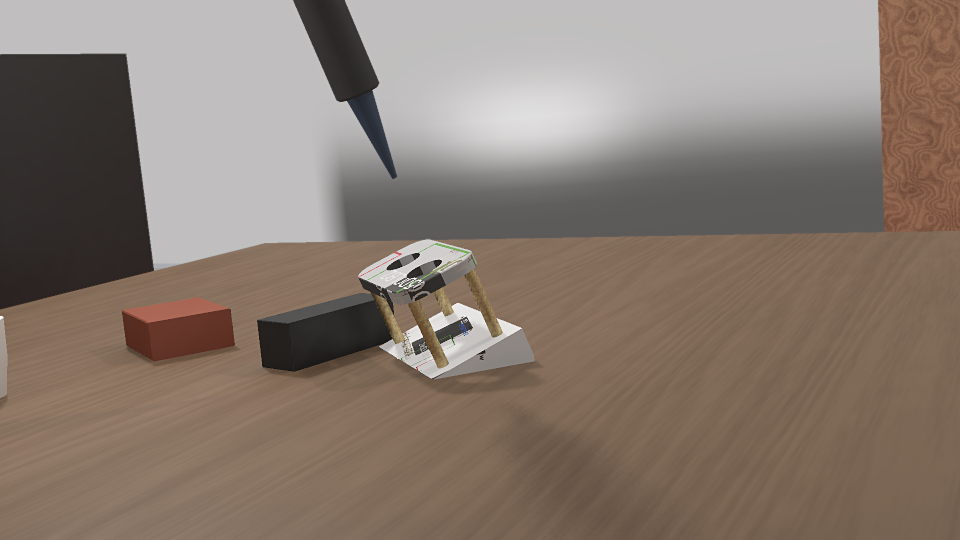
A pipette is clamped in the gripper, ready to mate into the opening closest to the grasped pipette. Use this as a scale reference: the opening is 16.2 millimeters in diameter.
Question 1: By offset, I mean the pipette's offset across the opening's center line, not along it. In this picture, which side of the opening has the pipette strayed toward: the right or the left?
It has strayed toward the right.
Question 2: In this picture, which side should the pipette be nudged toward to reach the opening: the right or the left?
It should be nudged toward the left.
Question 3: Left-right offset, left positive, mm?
-5 mm
